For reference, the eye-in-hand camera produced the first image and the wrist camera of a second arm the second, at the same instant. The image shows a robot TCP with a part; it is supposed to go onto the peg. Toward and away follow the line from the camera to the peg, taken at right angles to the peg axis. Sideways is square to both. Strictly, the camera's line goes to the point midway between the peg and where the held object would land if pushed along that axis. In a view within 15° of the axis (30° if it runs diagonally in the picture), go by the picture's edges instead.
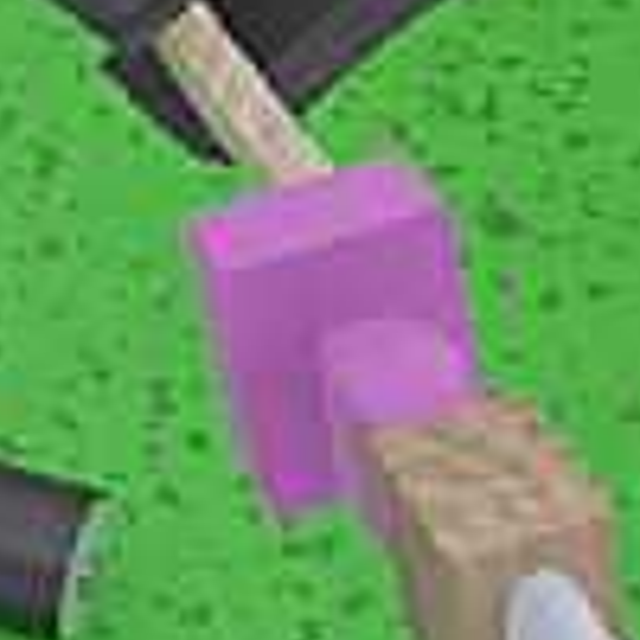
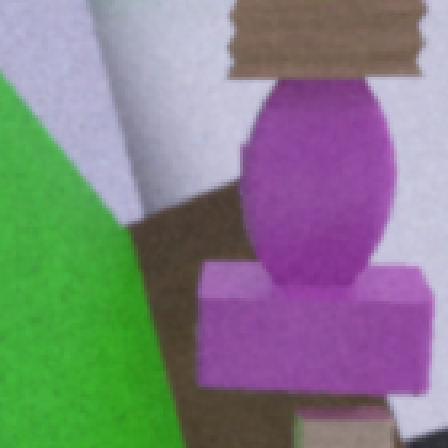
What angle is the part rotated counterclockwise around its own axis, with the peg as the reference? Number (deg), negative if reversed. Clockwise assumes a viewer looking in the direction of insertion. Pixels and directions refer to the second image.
-9
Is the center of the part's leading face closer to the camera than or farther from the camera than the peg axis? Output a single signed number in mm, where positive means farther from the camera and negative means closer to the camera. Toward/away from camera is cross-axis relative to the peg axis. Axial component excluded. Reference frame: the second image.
2.6
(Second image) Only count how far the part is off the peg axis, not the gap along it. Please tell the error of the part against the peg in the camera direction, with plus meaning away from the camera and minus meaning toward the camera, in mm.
+2.6 mm
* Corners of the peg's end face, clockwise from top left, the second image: (294, 407), (384, 407), (395, 420), (302, 420)
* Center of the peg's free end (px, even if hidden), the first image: (330, 232)
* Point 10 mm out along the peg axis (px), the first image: (382, 302)
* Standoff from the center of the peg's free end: 3.3 mm
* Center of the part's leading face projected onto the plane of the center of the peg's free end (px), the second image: (306, 403)
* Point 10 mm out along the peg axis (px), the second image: (349, 306)
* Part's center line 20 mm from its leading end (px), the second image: (317, 152)
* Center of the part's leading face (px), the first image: (316, 306)
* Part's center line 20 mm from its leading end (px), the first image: (424, 461)
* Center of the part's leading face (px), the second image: (308, 369)
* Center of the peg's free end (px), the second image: (343, 413)
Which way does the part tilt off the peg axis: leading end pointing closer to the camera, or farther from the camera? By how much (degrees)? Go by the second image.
0°
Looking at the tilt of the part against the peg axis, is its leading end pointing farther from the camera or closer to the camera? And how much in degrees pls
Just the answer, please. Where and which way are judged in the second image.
0°
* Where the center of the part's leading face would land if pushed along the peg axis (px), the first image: (300, 283)
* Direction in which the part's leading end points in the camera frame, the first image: [-0.12, -0.40, 0.91]
